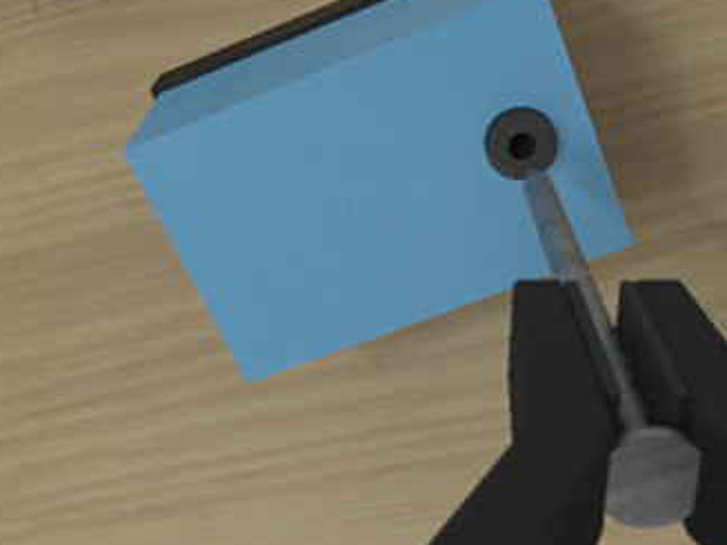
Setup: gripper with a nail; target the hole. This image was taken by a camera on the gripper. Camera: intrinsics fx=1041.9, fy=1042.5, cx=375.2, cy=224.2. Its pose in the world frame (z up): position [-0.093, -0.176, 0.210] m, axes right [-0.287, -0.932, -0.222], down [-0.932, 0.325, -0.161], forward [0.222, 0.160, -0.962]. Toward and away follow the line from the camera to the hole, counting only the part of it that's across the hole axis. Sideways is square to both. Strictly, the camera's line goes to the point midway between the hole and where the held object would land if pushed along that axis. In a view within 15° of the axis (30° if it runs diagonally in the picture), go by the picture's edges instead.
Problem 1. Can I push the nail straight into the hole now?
Yes. It's lined up and straight, so push it straight in.

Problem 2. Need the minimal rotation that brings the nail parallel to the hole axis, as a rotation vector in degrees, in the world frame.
[0, 0, 0]

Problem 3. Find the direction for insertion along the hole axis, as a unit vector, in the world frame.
[0.58, 0.02, -0.82]

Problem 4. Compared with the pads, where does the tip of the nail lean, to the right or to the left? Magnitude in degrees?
0°
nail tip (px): (531, 170)
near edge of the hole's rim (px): (517, 133)
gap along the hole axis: 11 mm
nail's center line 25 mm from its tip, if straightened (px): (559, 244)
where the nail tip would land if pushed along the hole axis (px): (521, 145)
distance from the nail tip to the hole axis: 0 mm
